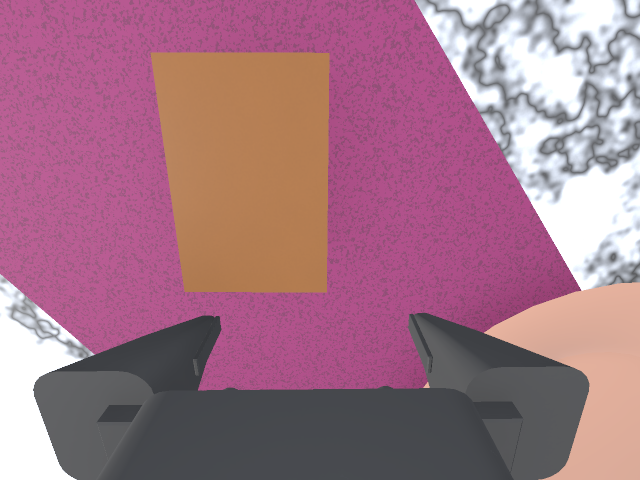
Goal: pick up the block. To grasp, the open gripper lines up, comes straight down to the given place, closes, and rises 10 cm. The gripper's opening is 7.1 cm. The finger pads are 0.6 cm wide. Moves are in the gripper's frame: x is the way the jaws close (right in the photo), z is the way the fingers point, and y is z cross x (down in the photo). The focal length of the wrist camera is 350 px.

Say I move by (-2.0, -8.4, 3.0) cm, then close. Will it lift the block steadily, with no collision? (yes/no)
yes

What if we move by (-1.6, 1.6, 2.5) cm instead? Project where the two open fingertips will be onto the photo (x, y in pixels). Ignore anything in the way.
(203, 322) and (357, 320)

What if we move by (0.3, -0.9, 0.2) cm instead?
(227, 298) and (417, 296)

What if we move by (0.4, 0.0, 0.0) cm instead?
(230, 323) and (417, 321)

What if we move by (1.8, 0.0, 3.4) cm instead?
(279, 282) and (431, 280)

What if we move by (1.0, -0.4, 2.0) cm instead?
(254, 288) and (420, 286)

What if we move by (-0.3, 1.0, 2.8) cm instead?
(233, 308) and (386, 306)
